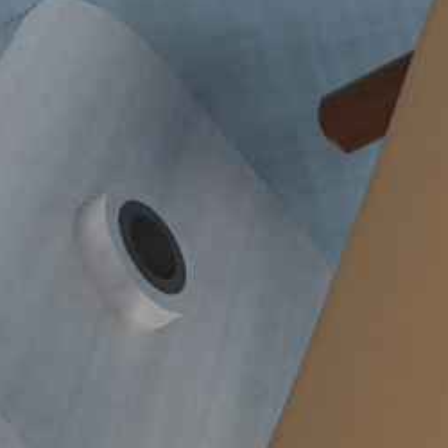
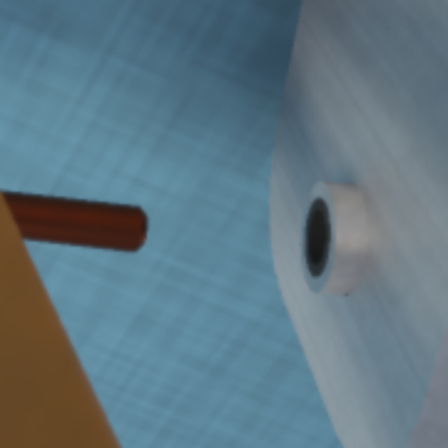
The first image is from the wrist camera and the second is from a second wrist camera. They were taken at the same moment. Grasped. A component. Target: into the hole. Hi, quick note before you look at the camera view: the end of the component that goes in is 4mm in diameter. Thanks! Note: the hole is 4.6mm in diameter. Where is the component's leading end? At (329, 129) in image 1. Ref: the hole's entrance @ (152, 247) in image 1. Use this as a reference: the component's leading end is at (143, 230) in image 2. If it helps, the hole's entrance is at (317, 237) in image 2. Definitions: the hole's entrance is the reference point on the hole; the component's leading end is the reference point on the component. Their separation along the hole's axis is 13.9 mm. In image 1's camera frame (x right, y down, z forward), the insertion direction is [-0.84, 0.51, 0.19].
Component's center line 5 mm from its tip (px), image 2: (84, 223)
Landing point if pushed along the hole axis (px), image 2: (314, 240)
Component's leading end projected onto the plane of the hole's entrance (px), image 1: (148, 237)
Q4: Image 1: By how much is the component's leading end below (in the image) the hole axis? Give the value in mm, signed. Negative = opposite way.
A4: -0.7
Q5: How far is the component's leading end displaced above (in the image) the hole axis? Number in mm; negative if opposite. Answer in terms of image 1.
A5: 0.7
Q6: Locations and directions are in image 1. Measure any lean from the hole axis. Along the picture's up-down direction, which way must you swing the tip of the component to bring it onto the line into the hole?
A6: Downward
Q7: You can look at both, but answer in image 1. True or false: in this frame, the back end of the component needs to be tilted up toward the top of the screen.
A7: True
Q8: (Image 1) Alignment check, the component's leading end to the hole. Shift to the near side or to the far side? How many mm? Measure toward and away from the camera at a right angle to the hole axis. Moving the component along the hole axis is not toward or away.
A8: Near side, 0.2 mm
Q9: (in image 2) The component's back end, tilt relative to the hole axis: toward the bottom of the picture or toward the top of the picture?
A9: Up
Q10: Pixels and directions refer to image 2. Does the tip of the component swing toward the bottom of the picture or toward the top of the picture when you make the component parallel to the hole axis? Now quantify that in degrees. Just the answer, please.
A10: Up, 3°
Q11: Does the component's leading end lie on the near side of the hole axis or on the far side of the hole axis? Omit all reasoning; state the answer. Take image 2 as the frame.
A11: Far side
